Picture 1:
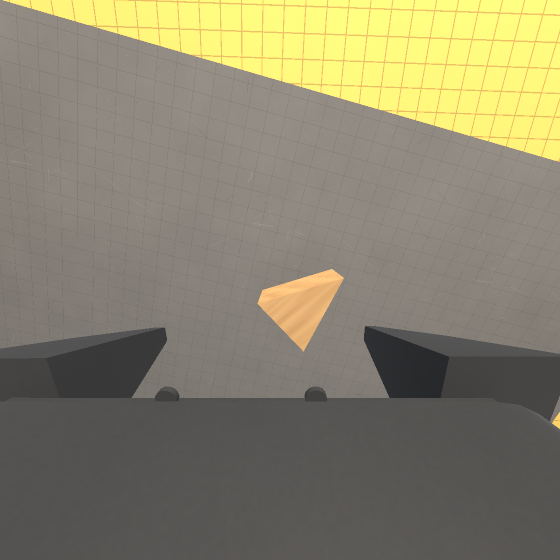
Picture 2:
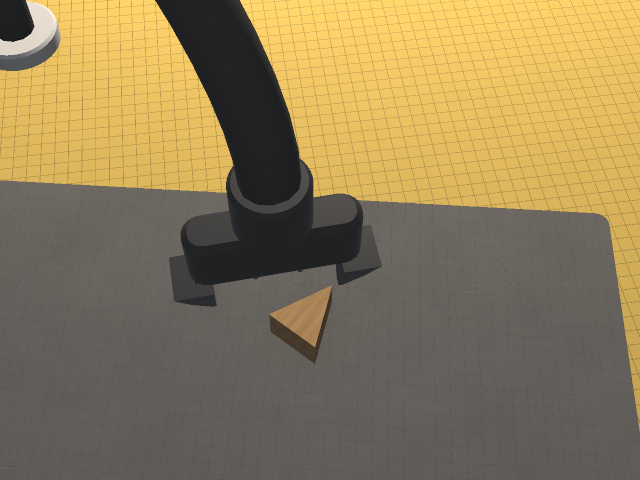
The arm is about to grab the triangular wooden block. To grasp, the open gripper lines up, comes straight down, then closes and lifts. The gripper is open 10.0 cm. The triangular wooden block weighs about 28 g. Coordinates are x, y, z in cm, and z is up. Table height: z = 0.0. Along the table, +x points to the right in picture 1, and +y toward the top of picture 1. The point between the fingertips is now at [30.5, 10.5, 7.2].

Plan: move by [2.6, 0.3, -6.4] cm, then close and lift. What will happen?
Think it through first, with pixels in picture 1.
Open fingertips: [242, 291] and [364, 290]
Their height above the table: 0.8 cm
Way in: clear.
The fingers overlap it by 2.5 cm from their tips.
Width at the pads: 5.7 cm
Once gripped, the pads press on it about 10° from head-on.
Weight: about 28 g
Center of mass: [299, 303], 1.1 cm horizontally from the middle of where it's gripped
The pads can hold that.
Answer: It's held firmly, and lifts cleanly.

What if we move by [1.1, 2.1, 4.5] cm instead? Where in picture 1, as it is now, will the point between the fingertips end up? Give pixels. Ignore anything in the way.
[290, 347]

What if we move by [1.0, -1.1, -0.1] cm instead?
[284, 350]

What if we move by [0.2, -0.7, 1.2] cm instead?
[267, 360]

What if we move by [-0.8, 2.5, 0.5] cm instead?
[244, 287]

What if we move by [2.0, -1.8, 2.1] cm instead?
[308, 396]

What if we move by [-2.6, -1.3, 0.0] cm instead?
[214, 354]

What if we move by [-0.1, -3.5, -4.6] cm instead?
[269, 344]

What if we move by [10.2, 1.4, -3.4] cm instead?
[426, 288]
